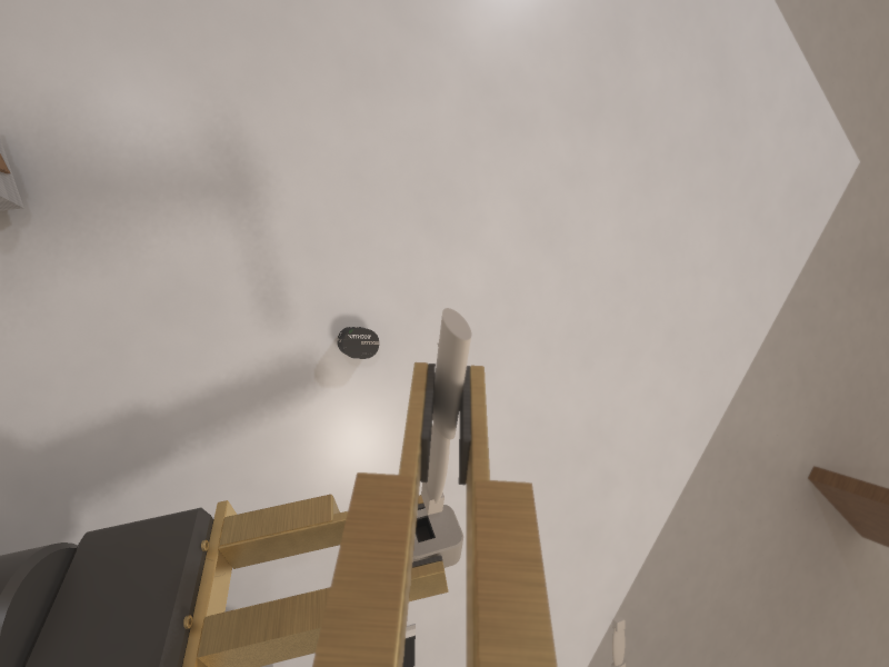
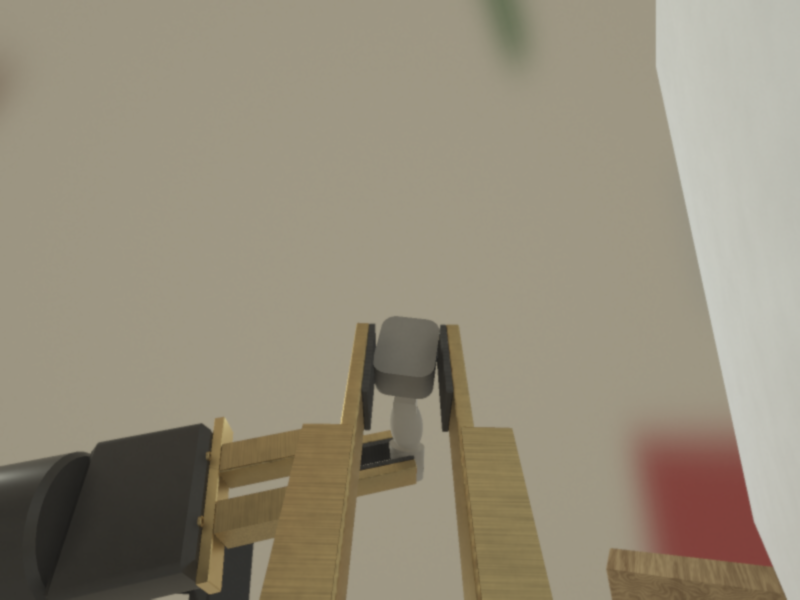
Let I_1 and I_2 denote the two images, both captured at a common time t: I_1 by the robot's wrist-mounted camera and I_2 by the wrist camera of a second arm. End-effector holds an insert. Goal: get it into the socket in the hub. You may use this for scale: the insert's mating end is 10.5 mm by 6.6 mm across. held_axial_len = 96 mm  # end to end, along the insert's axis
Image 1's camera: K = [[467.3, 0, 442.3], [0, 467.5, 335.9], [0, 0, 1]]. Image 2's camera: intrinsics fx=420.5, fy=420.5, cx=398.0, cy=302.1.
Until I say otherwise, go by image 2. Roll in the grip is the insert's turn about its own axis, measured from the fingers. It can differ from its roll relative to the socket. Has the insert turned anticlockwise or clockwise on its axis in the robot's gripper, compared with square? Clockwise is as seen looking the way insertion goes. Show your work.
Across its tip, its midline runs from (394, 395) to (416, 398)
Square in the fingers, that would run from (394, 399) to (416, 395)
So it's rolled about 21° anticlockwise
Final answer: Anticlockwise

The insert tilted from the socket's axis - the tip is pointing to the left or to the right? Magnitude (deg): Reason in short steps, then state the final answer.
Tip at (405, 397)
50 mm back along its center line: (406, 444)
If it were straight, that would be at (406, 447)
The difference has a component of 0.6 px to the right
At about 1.85 px/mm, that's 0.6 / 1.85 = 0.3 mm
Its tail end leans asin(0.3 / 50) = 0° that way
Final answer: 0°

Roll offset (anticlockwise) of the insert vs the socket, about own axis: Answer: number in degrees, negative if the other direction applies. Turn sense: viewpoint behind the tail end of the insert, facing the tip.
-1

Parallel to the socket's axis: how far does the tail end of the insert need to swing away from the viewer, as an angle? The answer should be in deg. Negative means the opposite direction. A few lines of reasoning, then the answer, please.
Tip at (405, 397)
50 mm back along its center line: (406, 444)
If it were straight, that would be at (406, 447)
The difference has a component of 3.1 px away from the viewer
At about 1.76 px/mm, that's 3.1 / 1.76 = 1.8 mm
Its tail end leans asin(1.8 / 50) = 2° that way, so its tip points toward the viewer
Final answer: -2

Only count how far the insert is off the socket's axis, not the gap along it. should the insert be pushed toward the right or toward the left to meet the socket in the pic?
toward the right

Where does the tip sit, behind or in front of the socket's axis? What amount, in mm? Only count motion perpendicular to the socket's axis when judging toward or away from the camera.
Behind, 2.6 mm

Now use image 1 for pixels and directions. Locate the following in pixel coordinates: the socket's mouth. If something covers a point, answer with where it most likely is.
(423, 528)

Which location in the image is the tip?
(431, 503)

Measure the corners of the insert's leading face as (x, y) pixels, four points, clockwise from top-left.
(421, 495), (434, 493), (441, 511), (428, 514)

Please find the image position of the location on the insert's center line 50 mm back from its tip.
(442, 423)

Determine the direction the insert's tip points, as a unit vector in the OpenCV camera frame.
[-0.10, 0.82, 0.56]

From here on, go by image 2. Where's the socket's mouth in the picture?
(409, 374)

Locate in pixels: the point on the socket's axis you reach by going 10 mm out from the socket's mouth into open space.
(409, 388)

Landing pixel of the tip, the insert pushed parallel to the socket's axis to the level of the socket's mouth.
(404, 369)

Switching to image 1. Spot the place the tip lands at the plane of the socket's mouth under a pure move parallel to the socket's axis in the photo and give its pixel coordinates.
(429, 531)
